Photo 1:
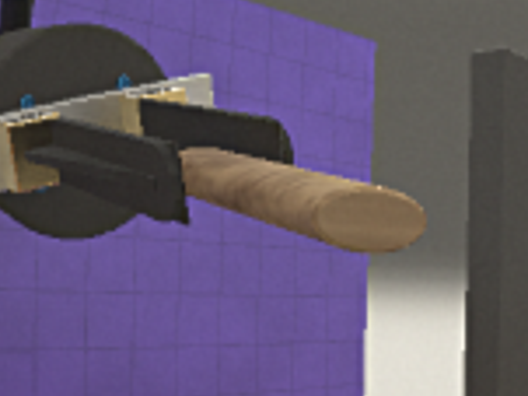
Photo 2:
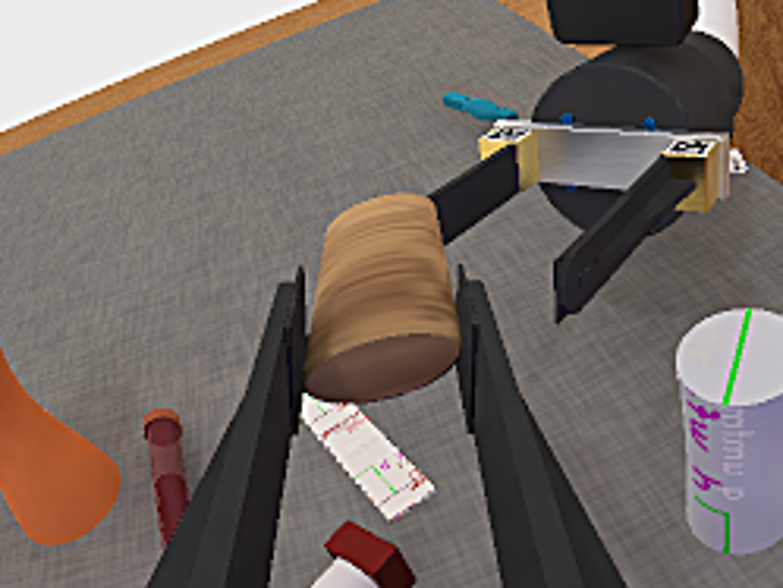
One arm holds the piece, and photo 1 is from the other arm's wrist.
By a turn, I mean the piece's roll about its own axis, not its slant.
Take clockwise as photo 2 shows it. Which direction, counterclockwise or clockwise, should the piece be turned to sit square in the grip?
clockwise
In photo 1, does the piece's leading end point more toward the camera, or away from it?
toward
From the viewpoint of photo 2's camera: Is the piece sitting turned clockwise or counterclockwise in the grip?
counterclockwise
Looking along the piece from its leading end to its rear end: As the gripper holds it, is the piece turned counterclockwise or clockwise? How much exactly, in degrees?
clockwise, 17.9°
